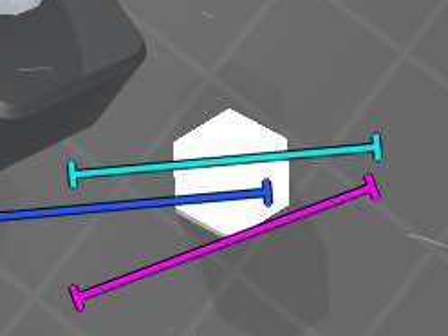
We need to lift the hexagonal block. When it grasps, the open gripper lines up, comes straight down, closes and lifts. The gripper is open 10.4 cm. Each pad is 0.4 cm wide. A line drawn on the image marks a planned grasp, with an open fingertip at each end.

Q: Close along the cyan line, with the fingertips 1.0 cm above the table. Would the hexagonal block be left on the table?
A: No
